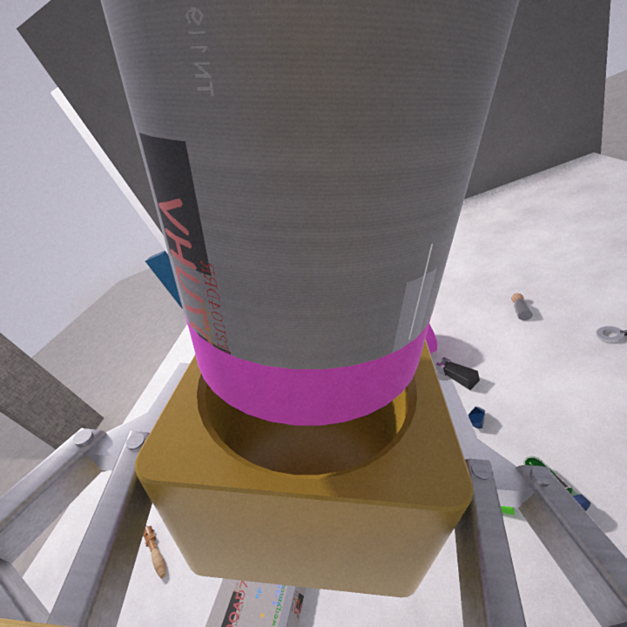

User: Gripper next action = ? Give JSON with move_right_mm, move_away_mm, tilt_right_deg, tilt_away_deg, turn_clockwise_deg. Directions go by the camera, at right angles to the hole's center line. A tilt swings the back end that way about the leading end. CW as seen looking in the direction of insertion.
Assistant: {"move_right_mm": -0.2, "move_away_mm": -0.1, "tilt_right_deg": 0, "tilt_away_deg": 0, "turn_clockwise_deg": 0}
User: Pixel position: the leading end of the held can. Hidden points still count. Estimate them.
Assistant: (308, 338)
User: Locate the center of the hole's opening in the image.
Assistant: (307, 373)
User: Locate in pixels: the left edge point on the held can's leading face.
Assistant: (209, 338)
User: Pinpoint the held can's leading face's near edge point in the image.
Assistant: (308, 423)
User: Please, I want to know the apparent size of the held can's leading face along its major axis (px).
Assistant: 204 px
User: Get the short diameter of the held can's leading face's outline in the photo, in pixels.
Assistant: 134 px
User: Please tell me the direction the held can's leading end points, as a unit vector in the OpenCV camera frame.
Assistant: [-0.01, 0.82, 0.57]
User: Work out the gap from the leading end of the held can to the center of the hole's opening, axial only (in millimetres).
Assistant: 14.3 mm
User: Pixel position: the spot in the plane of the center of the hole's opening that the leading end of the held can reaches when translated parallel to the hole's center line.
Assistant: (308, 373)
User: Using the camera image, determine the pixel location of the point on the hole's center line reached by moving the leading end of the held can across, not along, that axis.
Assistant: (307, 338)
